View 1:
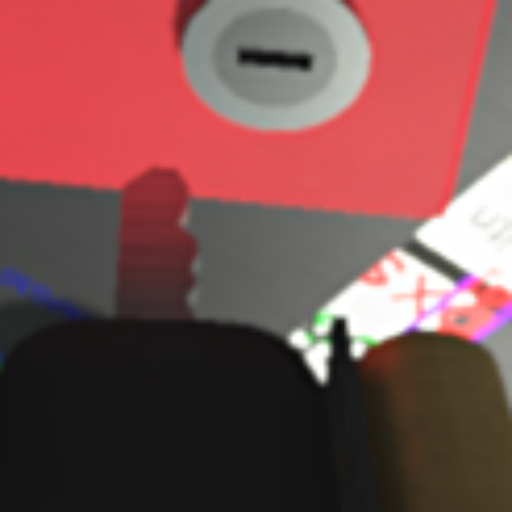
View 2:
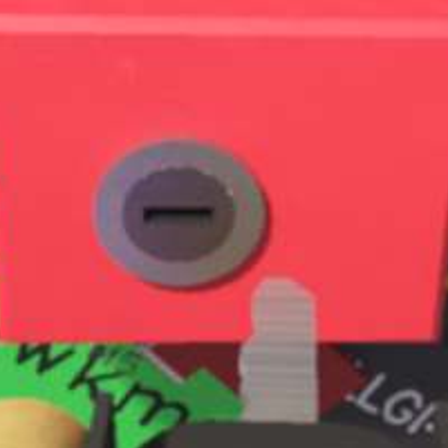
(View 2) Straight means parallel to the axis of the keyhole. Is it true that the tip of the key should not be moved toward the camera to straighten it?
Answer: Yes

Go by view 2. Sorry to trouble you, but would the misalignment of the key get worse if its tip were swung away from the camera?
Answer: No

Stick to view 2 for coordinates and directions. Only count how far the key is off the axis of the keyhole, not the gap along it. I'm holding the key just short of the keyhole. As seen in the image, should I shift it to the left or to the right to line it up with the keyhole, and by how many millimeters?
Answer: To the left, 11.2 mm

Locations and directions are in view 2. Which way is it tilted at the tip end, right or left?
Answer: right

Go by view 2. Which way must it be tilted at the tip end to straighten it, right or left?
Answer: left

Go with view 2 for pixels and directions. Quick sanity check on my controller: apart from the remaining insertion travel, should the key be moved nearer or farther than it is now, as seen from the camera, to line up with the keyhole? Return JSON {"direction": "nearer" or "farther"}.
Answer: {"direction": "farther"}
